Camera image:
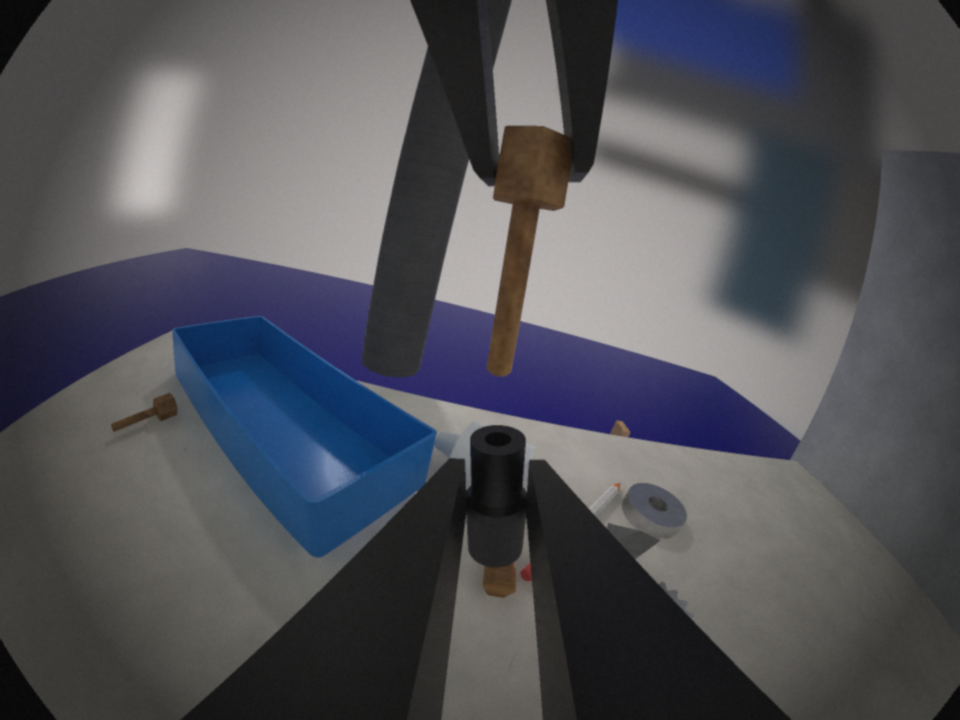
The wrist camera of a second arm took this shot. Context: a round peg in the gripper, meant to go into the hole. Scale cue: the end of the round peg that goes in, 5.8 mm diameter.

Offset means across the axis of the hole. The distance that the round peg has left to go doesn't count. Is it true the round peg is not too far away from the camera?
No
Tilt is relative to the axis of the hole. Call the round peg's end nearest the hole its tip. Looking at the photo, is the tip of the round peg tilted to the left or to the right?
To the left.
